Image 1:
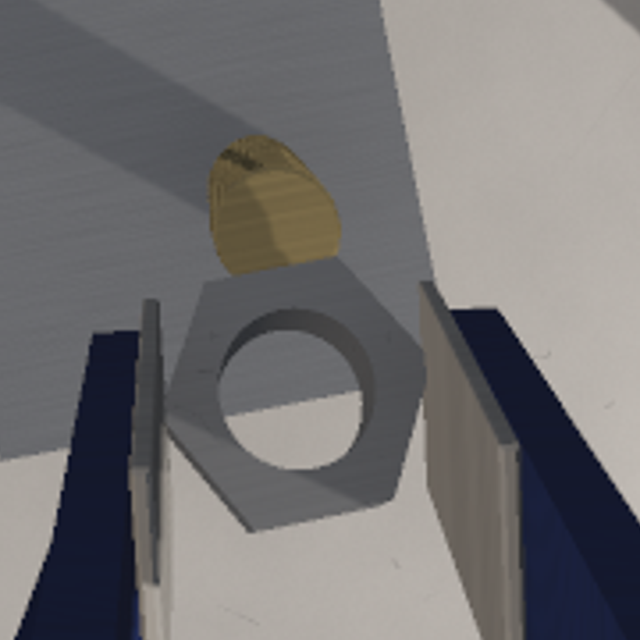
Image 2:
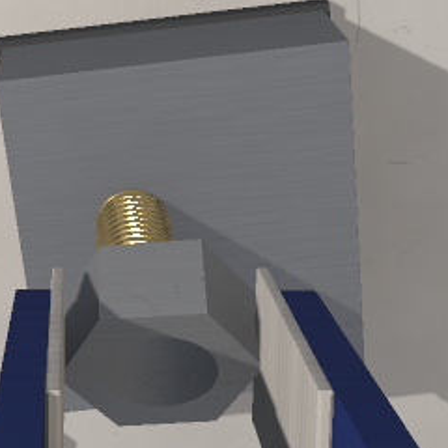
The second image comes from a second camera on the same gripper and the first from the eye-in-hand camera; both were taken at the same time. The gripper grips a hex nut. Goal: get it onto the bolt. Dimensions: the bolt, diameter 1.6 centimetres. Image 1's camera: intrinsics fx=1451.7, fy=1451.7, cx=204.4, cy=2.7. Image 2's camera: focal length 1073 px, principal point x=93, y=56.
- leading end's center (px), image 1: x=289, y=403
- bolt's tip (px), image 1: x=277, y=231
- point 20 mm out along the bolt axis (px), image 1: x=287, y=256
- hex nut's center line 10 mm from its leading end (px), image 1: x=294, y=391
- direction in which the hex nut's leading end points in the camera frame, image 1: [-0.01, 0.38, 0.92]
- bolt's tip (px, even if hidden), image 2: x=148, y=370
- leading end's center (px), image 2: x=157, y=297
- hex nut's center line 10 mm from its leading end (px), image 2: x=159, y=351
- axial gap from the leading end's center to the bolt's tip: 8.4 mm
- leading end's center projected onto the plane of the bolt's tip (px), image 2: x=153, y=270
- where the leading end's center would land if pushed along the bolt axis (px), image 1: x=284, y=386
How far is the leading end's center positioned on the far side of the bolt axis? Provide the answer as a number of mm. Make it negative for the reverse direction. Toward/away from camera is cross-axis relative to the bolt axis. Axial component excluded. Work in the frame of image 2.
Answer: -18.3
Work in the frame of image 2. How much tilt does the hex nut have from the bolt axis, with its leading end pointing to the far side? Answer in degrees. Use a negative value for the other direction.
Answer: -20.6
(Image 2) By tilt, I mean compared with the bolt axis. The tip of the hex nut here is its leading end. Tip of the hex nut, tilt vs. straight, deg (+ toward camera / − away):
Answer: 20.6°
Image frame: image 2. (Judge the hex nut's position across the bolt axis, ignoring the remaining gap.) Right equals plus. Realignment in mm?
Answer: -2.8 mm
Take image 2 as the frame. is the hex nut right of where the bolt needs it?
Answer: yes
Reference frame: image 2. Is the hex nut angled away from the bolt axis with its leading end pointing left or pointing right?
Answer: right
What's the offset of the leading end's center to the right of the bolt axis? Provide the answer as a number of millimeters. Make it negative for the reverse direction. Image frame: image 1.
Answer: 0.9
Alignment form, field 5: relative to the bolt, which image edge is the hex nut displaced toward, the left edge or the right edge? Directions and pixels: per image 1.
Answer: Right edge
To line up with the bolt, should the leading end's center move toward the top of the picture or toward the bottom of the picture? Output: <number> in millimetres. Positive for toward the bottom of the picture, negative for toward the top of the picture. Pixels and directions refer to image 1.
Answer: -18.5
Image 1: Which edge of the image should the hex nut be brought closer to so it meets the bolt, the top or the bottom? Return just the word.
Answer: top
